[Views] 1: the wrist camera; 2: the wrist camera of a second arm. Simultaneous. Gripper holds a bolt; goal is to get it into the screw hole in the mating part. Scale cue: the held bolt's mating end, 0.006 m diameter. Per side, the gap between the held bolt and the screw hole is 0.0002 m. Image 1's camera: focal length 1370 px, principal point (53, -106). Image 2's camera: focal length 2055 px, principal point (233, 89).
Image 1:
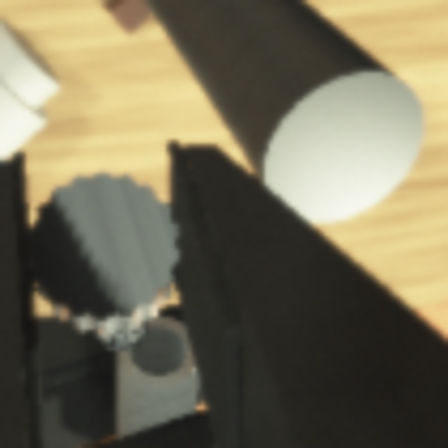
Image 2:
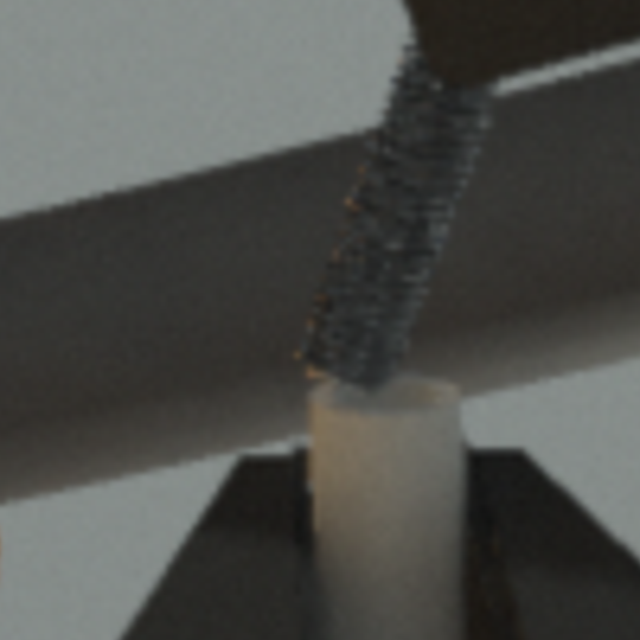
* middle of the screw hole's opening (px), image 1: (158, 350)
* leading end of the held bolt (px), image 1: (121, 325)
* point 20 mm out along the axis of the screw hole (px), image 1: (160, 233)
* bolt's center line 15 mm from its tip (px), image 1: (112, 286)
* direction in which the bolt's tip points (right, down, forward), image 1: [0.10, 0.53, 0.84]
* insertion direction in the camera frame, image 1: [0.03, 0.80, 0.60]
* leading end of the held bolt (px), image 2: (343, 369)
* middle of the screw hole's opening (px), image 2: (385, 393)
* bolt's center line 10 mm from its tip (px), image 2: (399, 214)
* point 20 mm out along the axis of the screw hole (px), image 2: (377, 60)
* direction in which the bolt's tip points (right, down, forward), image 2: [-0.30, 0.91, 0.28]
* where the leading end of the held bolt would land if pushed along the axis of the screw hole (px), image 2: (344, 411)
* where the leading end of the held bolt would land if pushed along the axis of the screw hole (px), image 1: (121, 338)
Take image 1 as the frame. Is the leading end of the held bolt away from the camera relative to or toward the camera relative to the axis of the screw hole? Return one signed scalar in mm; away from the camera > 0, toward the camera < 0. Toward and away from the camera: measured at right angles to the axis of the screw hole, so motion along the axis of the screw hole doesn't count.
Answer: 1.4
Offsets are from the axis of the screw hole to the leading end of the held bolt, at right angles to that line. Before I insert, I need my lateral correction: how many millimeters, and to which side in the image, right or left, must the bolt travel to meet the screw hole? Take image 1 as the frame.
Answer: 4.1 mm, right
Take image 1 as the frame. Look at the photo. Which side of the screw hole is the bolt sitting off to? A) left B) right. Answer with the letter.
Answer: A
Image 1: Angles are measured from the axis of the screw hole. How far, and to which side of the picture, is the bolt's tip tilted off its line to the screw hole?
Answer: 3° to the right
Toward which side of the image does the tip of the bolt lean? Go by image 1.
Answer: Right
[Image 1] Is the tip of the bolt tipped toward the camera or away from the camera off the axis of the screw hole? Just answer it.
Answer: away
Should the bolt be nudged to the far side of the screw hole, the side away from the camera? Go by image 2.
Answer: Yes
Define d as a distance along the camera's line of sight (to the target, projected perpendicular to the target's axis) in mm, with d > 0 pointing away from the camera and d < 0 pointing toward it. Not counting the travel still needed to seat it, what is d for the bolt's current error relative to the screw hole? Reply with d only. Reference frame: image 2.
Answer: -3.6
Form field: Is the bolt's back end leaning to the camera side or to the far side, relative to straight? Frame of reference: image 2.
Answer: The back end leans 9° to the camera side.
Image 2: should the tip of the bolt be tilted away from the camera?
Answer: no
